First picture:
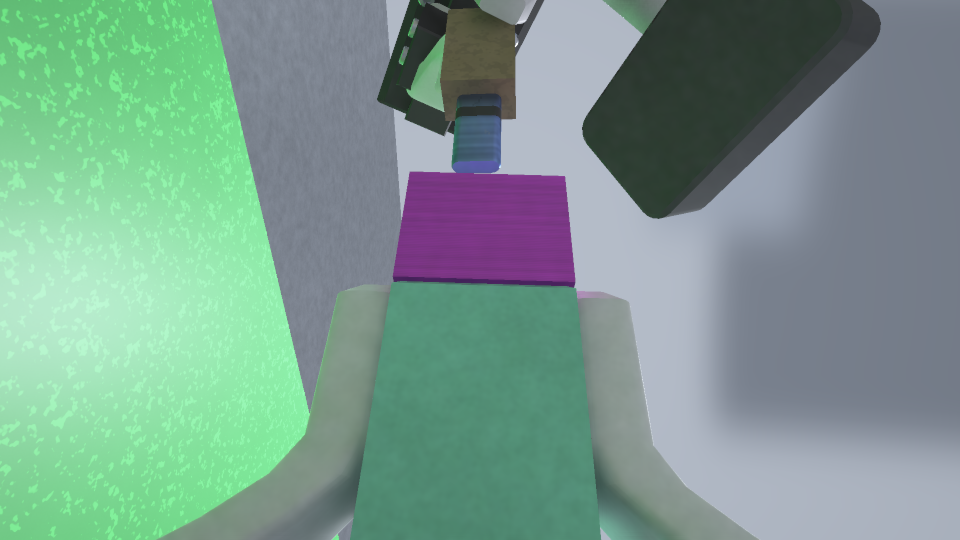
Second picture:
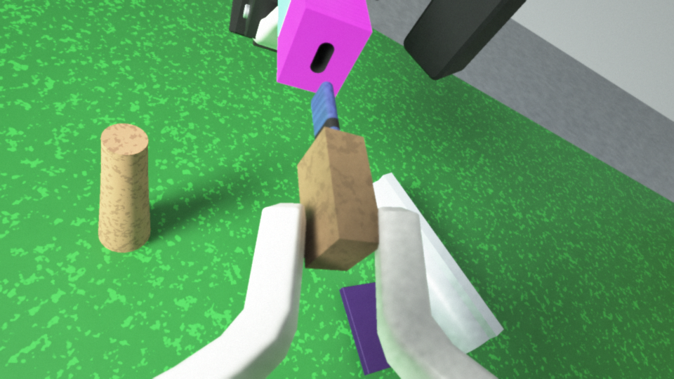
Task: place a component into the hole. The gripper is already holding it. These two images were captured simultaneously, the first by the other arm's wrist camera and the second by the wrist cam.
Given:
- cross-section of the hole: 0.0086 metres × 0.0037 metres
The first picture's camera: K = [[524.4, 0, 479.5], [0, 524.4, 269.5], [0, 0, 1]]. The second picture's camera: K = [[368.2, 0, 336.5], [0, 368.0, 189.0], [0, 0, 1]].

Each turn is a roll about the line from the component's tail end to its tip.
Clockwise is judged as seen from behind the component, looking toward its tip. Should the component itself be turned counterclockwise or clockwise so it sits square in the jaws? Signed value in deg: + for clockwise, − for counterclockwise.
-28

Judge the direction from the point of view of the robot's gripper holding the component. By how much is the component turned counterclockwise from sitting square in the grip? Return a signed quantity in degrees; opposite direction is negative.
-28
